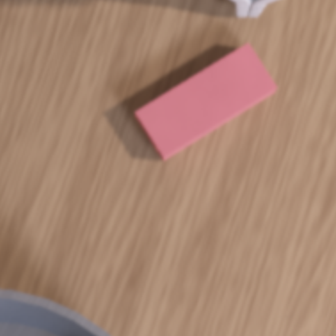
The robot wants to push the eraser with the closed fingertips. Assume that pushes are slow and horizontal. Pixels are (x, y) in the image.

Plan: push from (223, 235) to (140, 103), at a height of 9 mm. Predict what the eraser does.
It slides, and turns clockwise by about 50° (seen from above).
